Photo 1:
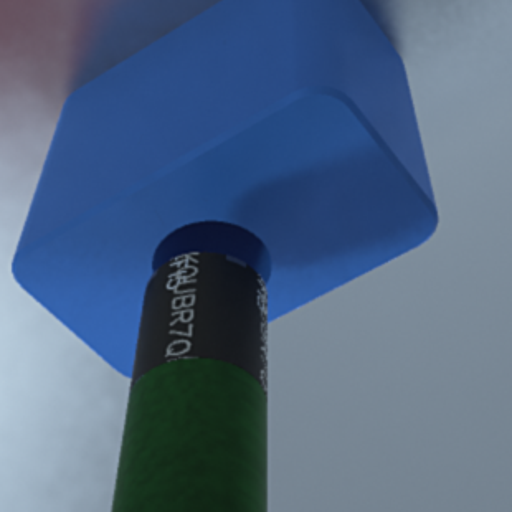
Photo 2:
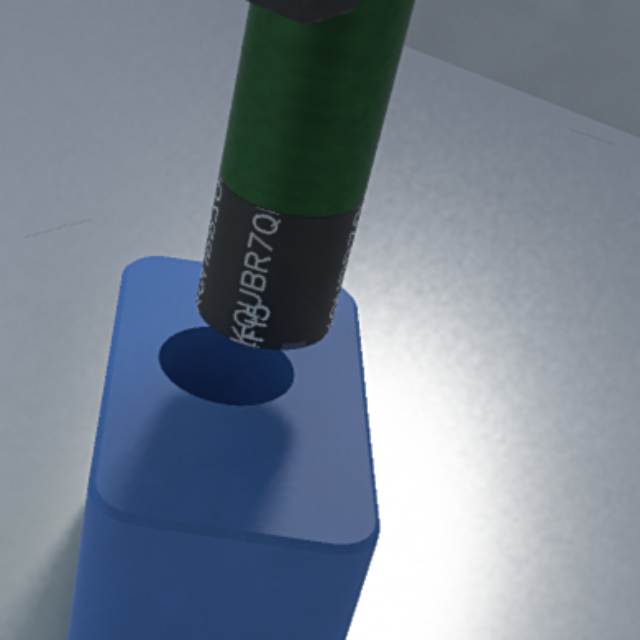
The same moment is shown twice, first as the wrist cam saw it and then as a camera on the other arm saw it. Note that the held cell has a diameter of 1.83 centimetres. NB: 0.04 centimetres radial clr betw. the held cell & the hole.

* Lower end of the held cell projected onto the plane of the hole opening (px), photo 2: (249, 376)
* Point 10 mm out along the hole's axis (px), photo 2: (238, 303)
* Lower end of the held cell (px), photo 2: (263, 313)
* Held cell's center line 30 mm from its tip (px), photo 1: (192, 477)
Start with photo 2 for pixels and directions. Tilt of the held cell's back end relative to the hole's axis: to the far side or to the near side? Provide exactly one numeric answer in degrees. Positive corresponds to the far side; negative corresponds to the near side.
0.0
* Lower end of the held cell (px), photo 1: (206, 296)
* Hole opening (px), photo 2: (226, 364)
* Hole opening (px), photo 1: (212, 266)
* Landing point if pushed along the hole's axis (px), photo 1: (210, 248)
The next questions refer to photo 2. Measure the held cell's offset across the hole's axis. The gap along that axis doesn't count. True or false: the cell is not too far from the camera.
True
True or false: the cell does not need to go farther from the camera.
False
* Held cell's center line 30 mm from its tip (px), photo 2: (309, 102)
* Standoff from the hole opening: 10 mm
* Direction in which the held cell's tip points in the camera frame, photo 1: [-0.04, -0.49, 0.87]
